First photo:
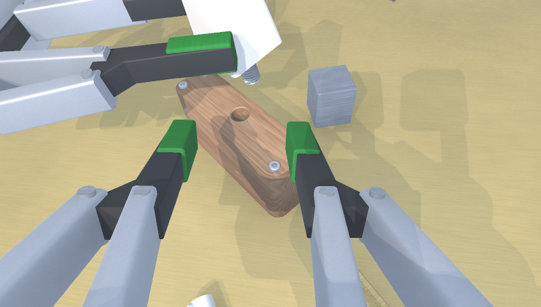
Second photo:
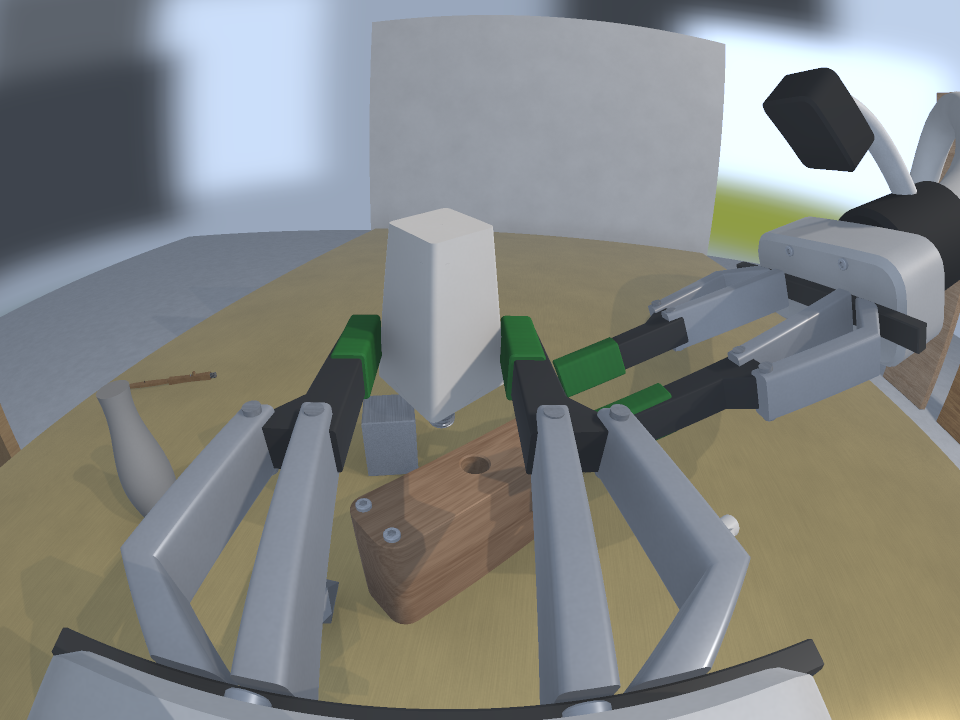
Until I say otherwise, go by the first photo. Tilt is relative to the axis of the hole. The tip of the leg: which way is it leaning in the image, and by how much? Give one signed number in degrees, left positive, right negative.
-12°

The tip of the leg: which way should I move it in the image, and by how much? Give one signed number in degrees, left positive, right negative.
12°

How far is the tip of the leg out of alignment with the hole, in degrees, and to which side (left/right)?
12 degrees, right

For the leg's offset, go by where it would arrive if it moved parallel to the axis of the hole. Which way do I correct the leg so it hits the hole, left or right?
left

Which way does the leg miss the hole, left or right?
right

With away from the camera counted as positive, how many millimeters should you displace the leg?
-11.2 mm

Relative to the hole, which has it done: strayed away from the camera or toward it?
away
